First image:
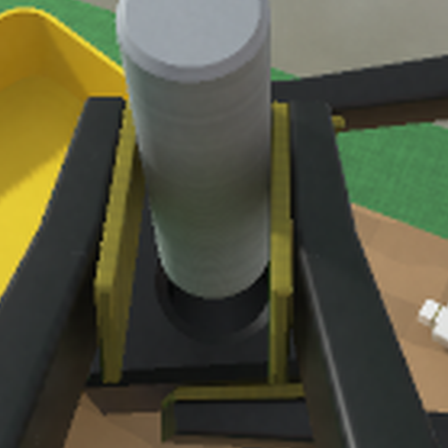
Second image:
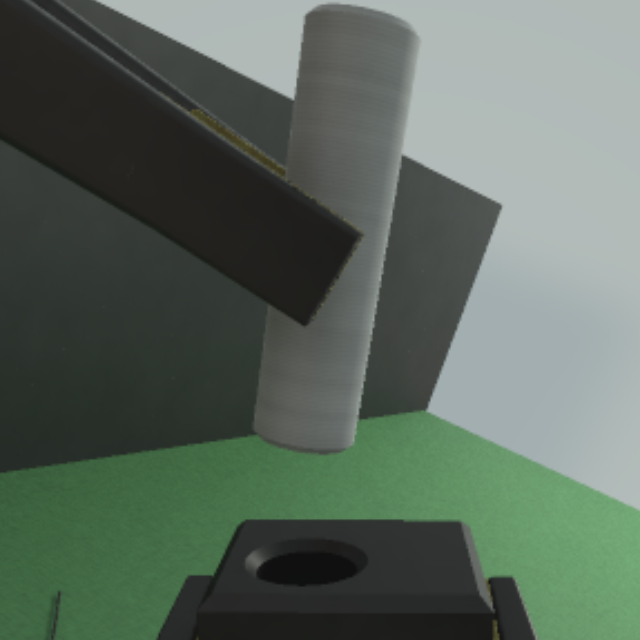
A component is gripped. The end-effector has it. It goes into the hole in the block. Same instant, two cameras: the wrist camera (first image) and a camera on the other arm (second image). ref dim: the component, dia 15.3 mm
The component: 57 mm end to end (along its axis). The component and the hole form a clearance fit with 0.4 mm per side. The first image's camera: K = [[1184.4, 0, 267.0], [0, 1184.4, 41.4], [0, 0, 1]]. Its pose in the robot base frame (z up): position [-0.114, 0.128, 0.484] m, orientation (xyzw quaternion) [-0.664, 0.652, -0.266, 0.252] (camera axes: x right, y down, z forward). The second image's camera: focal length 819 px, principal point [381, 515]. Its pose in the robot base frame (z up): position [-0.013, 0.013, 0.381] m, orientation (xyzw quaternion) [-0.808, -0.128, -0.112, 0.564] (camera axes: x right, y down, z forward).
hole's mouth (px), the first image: [219, 279]
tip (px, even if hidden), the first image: [215, 248]
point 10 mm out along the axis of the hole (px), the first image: [218, 263]
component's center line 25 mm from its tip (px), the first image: [207, 162]
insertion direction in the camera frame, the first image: [-0.02, 0.41, 0.91]
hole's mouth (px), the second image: [306, 560]
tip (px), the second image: [302, 441]
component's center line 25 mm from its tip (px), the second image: [327, 271]
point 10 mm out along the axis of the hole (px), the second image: [305, 500]
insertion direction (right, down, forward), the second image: [0.00, 0.94, 0.33]
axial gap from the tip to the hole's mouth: 19 mm
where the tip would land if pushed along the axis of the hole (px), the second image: [306, 559]
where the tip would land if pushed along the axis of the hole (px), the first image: [217, 280]
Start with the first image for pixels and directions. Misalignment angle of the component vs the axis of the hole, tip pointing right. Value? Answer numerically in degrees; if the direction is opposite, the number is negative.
1
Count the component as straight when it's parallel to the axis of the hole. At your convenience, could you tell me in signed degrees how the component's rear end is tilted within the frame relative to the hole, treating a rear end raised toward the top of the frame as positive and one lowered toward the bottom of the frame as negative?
+10°
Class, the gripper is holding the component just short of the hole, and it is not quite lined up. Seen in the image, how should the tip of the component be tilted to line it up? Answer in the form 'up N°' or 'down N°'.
up 10°
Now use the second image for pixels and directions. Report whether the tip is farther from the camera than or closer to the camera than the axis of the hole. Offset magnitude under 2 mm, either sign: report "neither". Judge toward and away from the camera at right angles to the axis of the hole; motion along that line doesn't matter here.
neither
